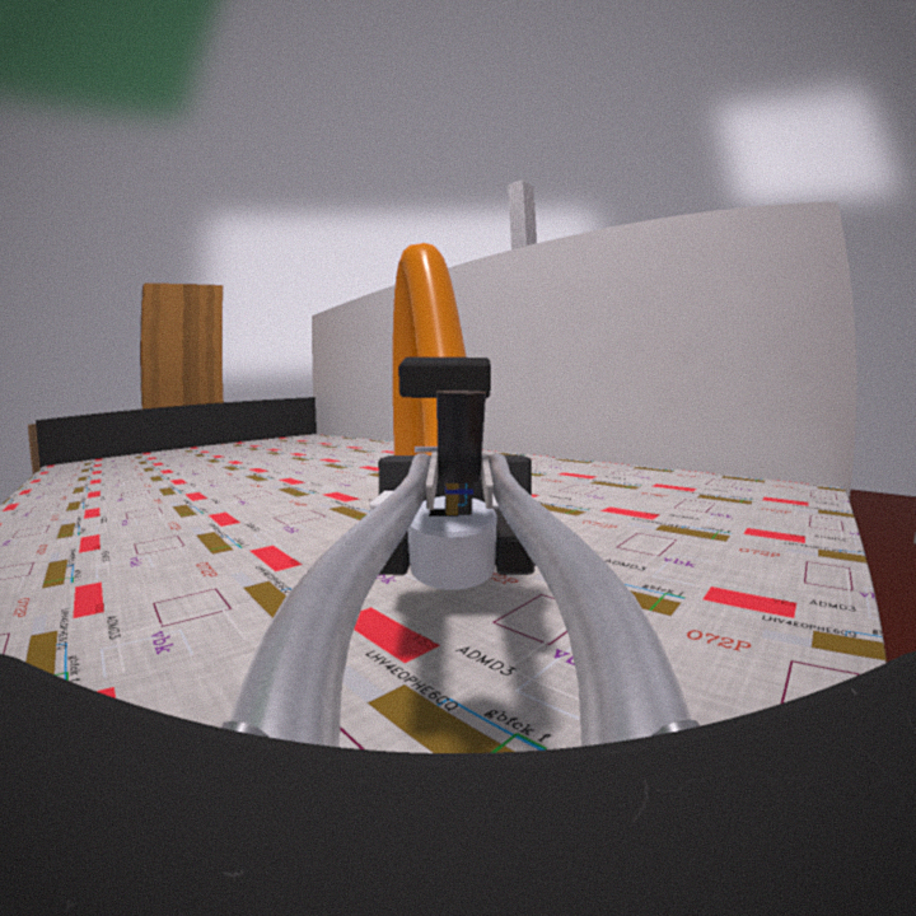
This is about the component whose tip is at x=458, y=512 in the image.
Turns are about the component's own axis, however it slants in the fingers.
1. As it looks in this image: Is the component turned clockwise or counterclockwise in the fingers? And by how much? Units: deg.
7 degrees counterclockwise
